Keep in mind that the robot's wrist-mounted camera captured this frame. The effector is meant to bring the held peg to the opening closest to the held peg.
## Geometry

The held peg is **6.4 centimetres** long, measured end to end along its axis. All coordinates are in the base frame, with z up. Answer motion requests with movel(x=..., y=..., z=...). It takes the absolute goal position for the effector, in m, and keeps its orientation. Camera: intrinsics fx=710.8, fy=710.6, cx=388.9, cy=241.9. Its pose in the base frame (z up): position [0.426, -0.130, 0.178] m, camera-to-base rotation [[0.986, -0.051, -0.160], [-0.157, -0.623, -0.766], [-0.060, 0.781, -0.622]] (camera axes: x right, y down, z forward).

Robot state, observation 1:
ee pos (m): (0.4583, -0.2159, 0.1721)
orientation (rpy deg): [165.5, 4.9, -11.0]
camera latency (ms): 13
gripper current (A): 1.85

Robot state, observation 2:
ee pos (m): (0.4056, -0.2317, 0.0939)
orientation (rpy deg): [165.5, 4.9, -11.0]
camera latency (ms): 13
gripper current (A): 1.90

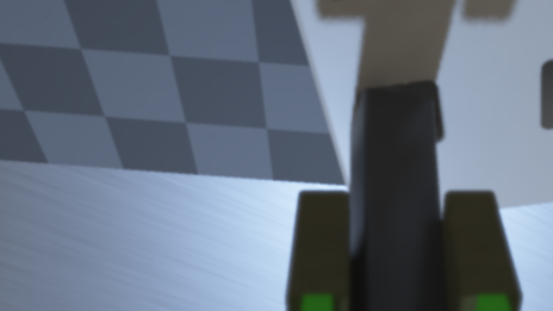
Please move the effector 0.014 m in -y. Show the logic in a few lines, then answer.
Now at (0.4056, -0.2317, 0.0939)
Move by (0.0000, -0.0140, 0.0000)
x: 0.4056 + 0.0000 = 0.4056
y: -0.2317 - 0.0140 = -0.2457
z: 0.0939 + 0.0000 = 0.0939
Answer: movel(x=0.4056, y=-0.2457, z=0.0939)
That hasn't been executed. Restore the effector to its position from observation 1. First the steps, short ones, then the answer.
Now at (0.4056, -0.2317, 0.0939)
Move by (0.0527, 0.0158, 0.0782)
x: 0.4056 + 0.0527 = 0.4583
y: -0.2317 + 0.0158 = -0.2159
z: 0.0939 + 0.0782 = 0.1721
Answer: movel(x=0.4583, y=-0.2159, z=0.1721)
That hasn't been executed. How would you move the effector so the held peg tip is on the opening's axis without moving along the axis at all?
movel(x=0.4079, y=-0.2333, z=0.0937)
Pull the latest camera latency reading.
13 ms
